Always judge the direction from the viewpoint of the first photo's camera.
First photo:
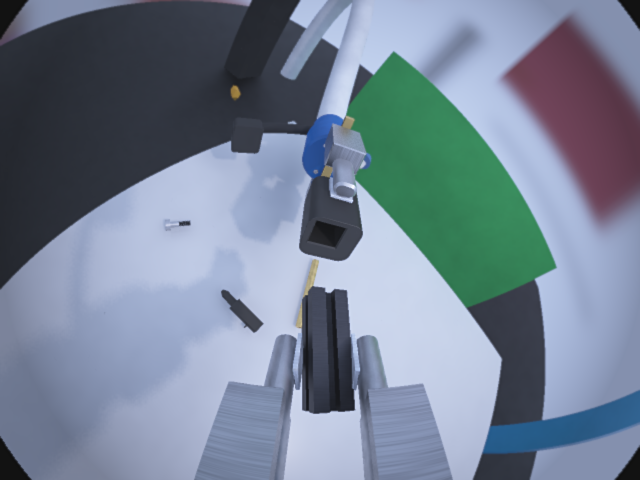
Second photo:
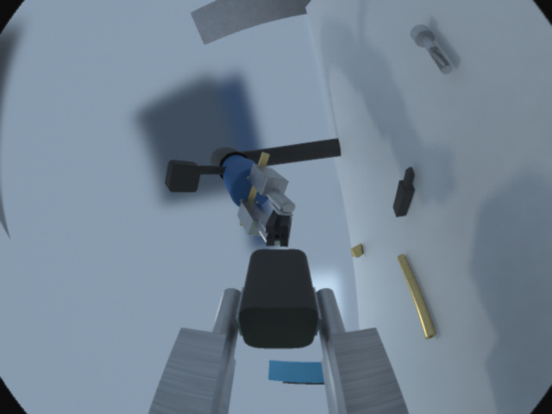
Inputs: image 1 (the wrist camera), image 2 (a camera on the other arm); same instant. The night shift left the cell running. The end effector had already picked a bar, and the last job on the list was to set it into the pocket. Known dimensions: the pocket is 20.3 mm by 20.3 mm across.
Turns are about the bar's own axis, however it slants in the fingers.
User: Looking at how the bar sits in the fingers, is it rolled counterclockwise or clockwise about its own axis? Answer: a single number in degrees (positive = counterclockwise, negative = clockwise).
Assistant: -20

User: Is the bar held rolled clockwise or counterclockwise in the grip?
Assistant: Clockwise

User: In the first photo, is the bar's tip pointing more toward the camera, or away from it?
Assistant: Away
